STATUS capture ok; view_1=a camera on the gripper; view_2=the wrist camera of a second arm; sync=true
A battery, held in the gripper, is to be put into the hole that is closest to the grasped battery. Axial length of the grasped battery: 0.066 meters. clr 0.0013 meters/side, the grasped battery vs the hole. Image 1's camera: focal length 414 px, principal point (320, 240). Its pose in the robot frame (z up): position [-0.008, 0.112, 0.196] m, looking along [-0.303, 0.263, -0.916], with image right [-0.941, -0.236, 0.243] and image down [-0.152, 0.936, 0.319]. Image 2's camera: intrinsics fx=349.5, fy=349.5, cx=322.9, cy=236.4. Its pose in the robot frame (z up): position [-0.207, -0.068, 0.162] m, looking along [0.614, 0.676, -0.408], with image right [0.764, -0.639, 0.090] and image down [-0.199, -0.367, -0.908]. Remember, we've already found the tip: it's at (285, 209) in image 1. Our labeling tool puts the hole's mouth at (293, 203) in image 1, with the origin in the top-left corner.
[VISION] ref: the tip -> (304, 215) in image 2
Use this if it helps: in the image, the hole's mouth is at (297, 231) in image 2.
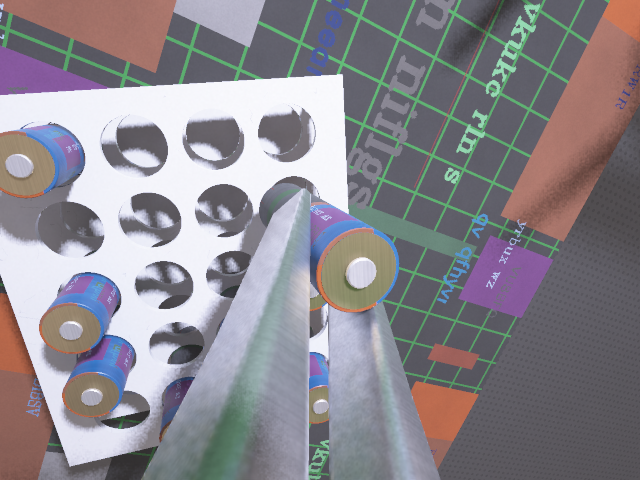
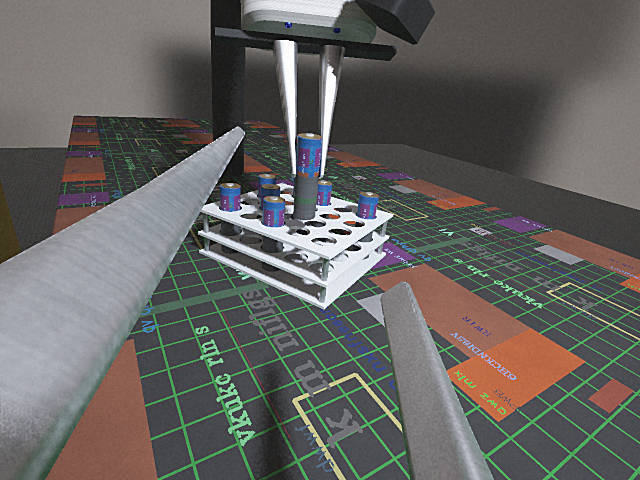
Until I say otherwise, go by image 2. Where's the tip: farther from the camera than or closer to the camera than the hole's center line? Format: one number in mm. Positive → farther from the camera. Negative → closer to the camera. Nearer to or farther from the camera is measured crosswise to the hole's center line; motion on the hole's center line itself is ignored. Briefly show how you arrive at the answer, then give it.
Image 2: tip at (304, 215), hole at (297, 231)
Image 1: tip at (285, 209), hole at (293, 203)
Let g be the gap along the axis, d the offset away from image 2's camera, and s the offset to the right in image 2
s ≈ 4.5 mm
In image 2 it looks 13.0 mm out along the axis: 0.92 g + 0.4 d = 13.0
In image 1 it looks -3.5 mm across the axis (right is positive): -1.0 d - 0.04 s = -3.5
Solving: g = 12.7 mm, d = 3.3 mm
Final answer: +3.3
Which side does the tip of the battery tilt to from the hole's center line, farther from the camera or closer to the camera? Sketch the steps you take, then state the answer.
If it were straight, the battery would be seen about 69° from end-on
It's seen about 64° from end-on
Its tail end leans 69 - 64 = 5° closer to the camera, so its tip points farther from the camera
Final answer: Farther
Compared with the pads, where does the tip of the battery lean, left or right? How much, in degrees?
0°
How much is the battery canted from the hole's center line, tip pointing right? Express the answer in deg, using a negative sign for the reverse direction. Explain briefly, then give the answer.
Tip at (304, 215)
50 mm back along its center line: (308, 156)
If it were straight, that would be at (308, 154)
The difference has a component of 0.2 px left
At about 1.32 px/mm, that's 0.2 / 1.32 = 0.2 mm
Its tail end leans asin(0.2 / 50) = 0° that way
Final answer: 0
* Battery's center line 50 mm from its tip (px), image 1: (334, 250)
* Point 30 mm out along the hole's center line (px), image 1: (311, 226)
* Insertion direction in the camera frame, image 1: [-0.24, -0.32, 0.92]
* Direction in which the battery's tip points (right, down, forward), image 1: [-0.31, -0.26, 0.91]
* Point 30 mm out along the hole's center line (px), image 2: (299, 196)
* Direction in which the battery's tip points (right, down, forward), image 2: [-0.09, 0.87, 0.49]
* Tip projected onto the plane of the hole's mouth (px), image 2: (303, 229)
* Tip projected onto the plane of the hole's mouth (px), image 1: (279, 200)
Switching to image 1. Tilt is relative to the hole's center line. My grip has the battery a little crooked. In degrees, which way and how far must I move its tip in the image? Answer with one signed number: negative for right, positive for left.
-4°
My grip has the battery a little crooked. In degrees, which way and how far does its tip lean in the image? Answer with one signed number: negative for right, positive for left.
4°
